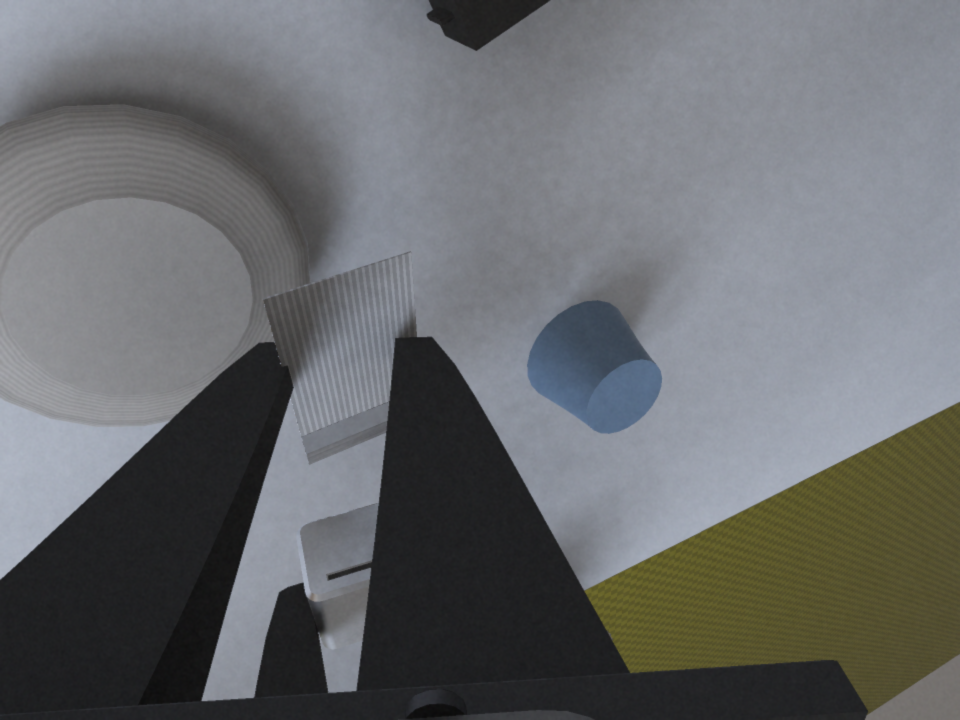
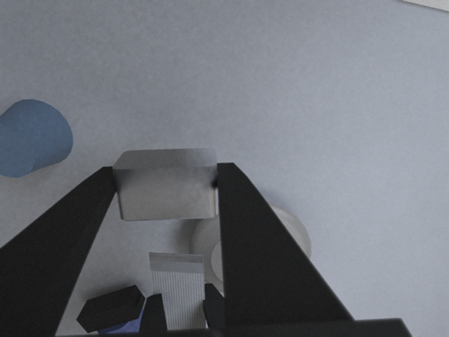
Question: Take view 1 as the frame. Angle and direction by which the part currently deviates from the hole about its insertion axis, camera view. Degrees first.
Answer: 10° counterclockwise
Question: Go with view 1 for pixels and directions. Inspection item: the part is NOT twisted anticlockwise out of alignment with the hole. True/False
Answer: False
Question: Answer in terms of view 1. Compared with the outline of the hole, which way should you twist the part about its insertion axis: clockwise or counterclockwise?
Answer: Twist it clockwise.
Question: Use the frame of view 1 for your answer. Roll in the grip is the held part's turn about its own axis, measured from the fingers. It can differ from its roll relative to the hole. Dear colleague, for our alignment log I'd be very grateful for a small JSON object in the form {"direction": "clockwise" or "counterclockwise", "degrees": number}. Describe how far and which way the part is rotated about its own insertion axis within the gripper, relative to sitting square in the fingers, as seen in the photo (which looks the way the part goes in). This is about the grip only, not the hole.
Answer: {"direction": "counterclockwise", "degrees": 26}
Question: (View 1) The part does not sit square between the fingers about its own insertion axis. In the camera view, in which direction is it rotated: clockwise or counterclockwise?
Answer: Counterclockwise
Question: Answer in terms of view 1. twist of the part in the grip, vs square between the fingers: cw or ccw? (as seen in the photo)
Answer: ccw
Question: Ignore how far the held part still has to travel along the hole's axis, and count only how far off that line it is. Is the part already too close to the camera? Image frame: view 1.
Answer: No
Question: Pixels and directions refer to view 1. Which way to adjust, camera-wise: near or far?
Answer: Near.
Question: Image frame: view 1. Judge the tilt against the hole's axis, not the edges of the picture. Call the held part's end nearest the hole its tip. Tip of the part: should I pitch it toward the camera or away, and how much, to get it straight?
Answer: Toward, 6°
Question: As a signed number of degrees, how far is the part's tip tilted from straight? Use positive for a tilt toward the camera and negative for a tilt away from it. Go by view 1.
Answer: -6°
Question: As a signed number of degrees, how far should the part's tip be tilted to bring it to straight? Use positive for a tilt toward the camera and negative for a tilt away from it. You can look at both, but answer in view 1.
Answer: +6°
